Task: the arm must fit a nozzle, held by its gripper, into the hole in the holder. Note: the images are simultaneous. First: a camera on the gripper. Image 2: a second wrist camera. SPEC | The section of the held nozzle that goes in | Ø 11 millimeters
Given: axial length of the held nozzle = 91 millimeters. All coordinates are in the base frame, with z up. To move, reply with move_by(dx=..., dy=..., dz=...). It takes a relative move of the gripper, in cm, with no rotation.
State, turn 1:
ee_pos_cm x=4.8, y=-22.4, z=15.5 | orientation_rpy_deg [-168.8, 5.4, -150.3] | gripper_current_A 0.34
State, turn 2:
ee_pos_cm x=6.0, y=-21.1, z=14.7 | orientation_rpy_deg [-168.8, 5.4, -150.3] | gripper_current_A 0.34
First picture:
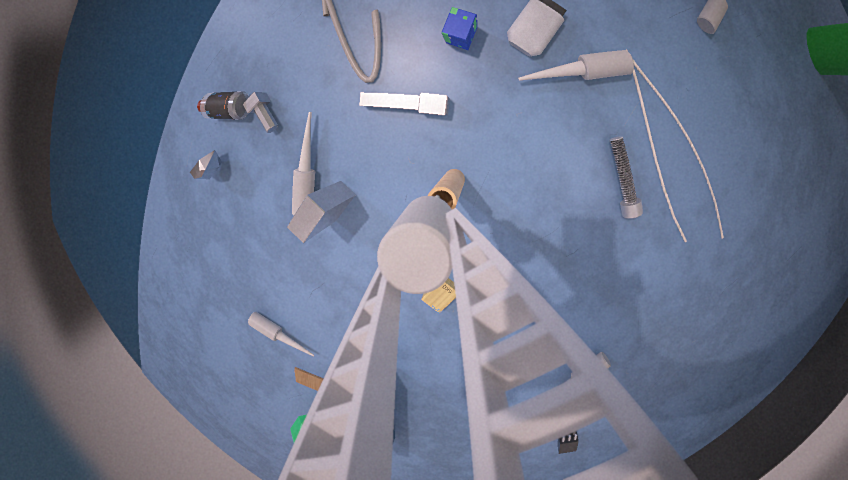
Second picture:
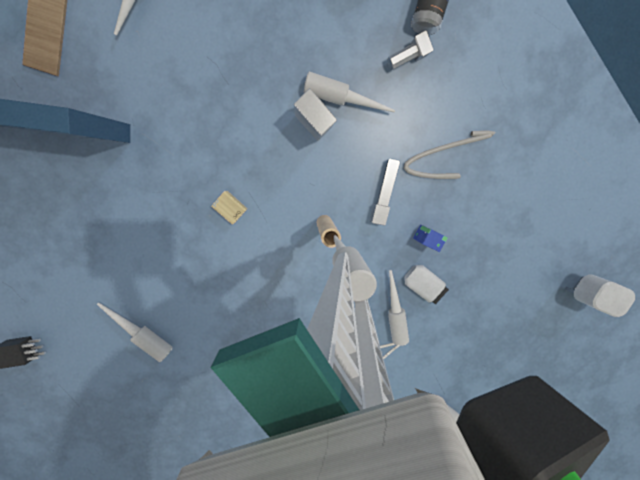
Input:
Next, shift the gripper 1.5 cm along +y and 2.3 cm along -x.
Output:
move_by(dx=-2.3, dy=1.5, dz=0.0)

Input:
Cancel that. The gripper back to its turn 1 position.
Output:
move_by(dx=-1.2, dy=-1.3, dz=0.8)
